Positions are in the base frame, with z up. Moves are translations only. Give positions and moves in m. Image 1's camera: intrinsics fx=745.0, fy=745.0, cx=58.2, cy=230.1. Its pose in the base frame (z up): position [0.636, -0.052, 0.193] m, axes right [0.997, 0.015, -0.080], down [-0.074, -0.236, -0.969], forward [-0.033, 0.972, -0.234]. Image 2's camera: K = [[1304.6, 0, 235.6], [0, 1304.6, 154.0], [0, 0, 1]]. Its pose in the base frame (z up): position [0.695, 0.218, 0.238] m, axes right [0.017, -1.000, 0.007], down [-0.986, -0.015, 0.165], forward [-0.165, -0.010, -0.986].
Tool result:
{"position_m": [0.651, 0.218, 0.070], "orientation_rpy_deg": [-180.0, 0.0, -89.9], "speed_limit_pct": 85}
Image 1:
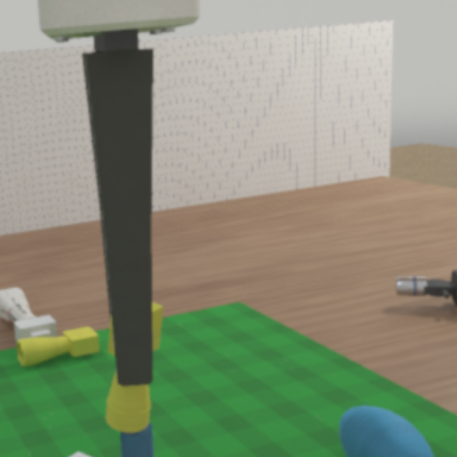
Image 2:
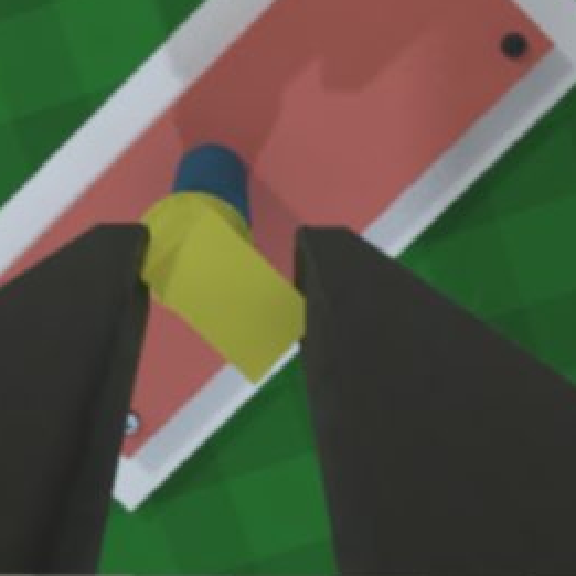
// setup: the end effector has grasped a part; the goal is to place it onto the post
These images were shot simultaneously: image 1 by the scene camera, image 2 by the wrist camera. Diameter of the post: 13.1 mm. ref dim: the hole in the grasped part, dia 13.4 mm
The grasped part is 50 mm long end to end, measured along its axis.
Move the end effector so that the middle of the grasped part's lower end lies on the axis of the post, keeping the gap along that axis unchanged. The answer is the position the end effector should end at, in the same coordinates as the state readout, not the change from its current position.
[0.654, 0.215, 0.070]
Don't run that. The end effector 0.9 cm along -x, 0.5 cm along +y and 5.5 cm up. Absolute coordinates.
[0.642, 0.223, 0.125]
